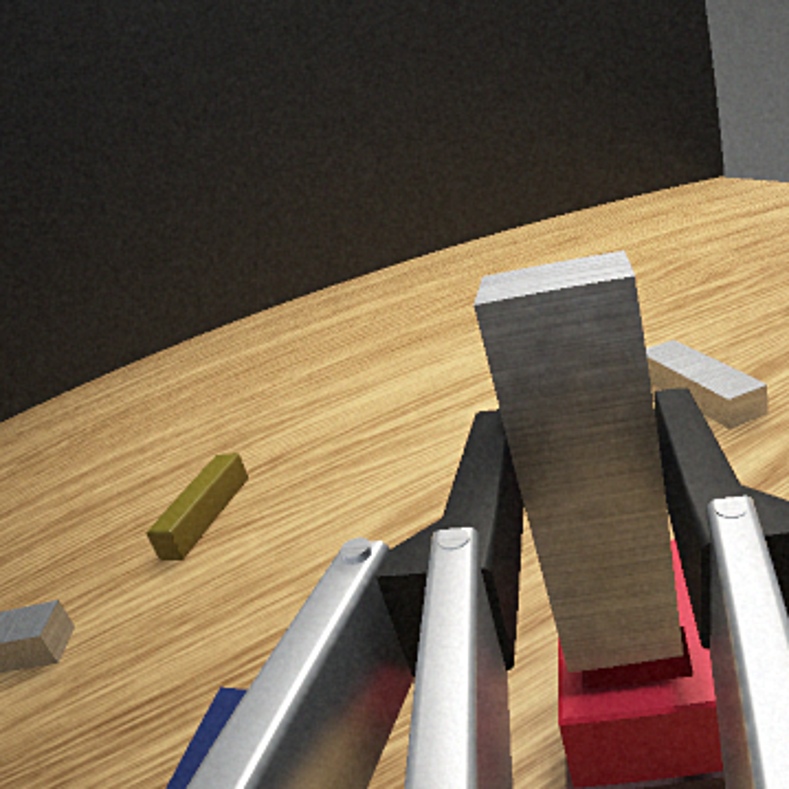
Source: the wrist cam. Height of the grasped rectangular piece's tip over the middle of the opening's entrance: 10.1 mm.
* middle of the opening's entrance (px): [635, 657]
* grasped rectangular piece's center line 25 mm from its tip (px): [608, 563]
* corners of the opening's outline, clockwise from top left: [580, 638], [684, 626], [694, 676], [582, 689]
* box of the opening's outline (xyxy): [580, 626, 694, 689]
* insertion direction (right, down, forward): [0.15, 0.86, 0.48]
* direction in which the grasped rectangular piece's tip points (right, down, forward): [0.19, 0.85, 0.49]
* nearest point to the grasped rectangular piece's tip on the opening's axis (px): [632, 630]
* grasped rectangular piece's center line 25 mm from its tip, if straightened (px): [613, 562]

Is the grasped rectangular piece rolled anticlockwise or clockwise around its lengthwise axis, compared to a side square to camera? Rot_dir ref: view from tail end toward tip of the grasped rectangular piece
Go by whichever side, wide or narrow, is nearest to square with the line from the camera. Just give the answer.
clockwise

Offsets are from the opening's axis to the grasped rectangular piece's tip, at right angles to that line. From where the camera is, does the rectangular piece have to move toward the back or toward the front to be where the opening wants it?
back

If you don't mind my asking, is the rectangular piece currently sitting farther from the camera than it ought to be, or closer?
closer

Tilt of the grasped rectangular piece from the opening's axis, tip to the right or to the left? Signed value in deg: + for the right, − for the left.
2

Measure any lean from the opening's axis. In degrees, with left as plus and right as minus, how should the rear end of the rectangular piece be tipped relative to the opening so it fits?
-2°
